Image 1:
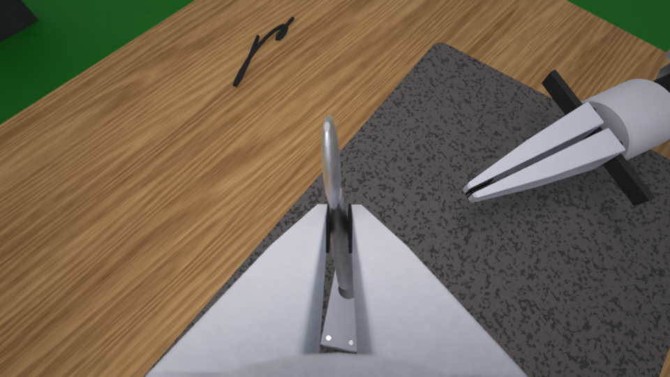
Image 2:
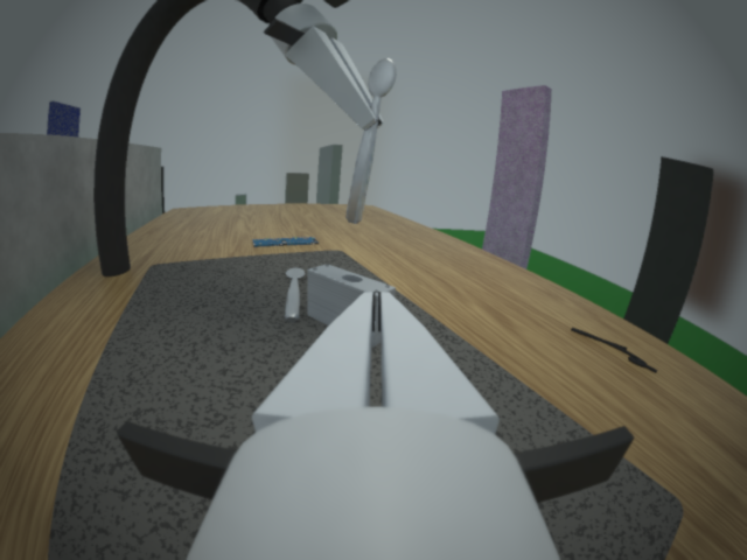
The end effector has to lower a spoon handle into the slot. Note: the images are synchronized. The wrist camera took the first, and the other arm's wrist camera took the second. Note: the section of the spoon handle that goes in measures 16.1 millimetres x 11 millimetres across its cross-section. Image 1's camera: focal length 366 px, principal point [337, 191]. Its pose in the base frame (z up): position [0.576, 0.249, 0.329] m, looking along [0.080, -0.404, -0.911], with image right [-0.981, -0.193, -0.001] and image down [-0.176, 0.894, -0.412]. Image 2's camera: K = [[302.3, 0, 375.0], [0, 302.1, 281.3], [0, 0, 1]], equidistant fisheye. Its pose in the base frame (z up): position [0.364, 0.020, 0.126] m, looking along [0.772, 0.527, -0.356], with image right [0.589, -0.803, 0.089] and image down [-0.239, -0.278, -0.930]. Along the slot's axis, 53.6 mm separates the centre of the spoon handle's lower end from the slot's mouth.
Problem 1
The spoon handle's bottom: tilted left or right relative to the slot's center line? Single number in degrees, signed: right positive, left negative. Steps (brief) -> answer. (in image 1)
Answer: Bottom at [346, 279]
50 mm back along its center line: [342, 254]
If it were straight, that would be at [347, 262]
The difference has a component of 4.8 px left
At about 1.78 px/mm, that's 4.8 / 1.78 = 2.7 mm
Its rear end leans asin(2.7 / 50) = 3° that way, so its bottom points right
Answer: 3
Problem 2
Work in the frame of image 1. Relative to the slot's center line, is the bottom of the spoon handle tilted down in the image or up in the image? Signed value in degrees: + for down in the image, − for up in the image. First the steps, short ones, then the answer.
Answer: Bottom at [346, 279]
50 mm back along its center line: [342, 254]
If it were straight, that would be at [347, 262]
The difference has a component of 8.0 px up in the image
At about 1.75 px/mm, that's 8.0 / 1.75 = 4.6 mm
Its rear end leans asin(4.6 / 50) = 5° that way, so its bottom points down in the image
Answer: 5
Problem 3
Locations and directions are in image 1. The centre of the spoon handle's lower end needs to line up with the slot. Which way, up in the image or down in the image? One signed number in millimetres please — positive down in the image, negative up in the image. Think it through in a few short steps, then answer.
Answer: Bottom at [346, 279], slot at [349, 285]
Gap along the axis ≈ 53.6 mm
Pushed straight in, it lands at [344, 292]
Its miss has a component of 6.8 px down in the image
Scale that way ≈ 1.24 px/mm
Offset = 6.8 / 1.24 = 5.5 mm
Answer: -5.5
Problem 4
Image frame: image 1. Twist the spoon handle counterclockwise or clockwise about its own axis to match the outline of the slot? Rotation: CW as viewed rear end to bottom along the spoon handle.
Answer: clockwise
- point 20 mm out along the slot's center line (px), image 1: [349, 280]
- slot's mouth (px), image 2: [352, 278]
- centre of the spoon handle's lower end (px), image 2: [352, 222]
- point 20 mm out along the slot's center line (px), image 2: [353, 258]
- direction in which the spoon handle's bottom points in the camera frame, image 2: [-0.19, 0.92, 0.34]
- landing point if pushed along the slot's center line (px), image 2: [349, 276]
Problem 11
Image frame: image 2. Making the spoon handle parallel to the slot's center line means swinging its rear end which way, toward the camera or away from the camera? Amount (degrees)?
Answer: 0°
